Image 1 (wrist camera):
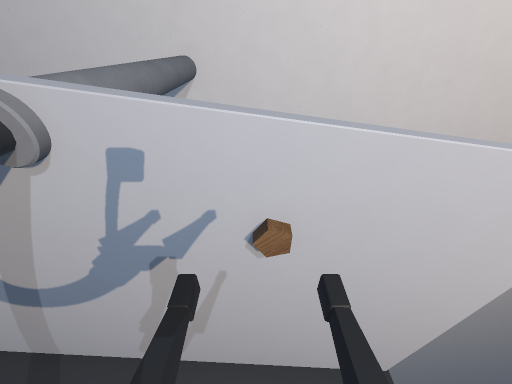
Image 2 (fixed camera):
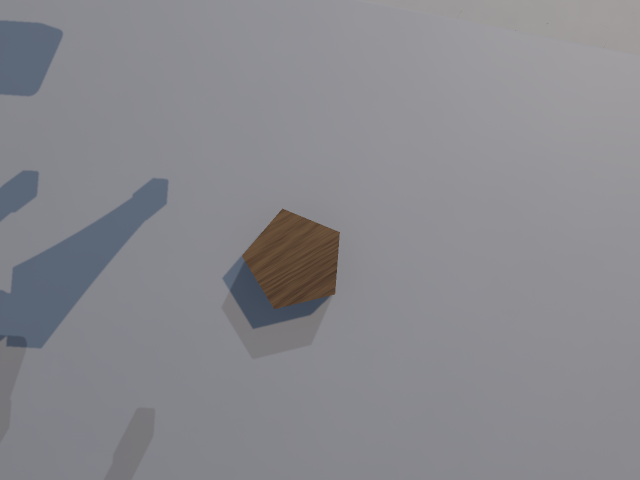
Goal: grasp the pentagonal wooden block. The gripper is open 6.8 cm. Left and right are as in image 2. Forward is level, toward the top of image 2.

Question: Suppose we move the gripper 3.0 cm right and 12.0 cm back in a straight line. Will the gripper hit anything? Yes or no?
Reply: No
